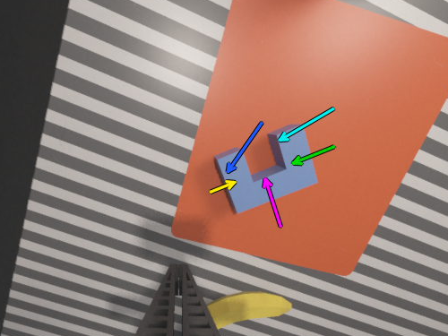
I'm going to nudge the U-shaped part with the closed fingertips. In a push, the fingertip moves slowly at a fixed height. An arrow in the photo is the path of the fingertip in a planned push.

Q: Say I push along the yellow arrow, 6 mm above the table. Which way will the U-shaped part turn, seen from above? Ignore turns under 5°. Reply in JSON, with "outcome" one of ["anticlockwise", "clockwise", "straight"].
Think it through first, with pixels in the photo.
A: The push goes from (210, 191) to (234, 182).
In the photo, it goes mostly right.
The center of mass is at (265, 172).
The push's line passes through the center of mass.
Pushing right, through the center of mass, slides it with almost no turn.
Answer: {"outcome": "straight"}
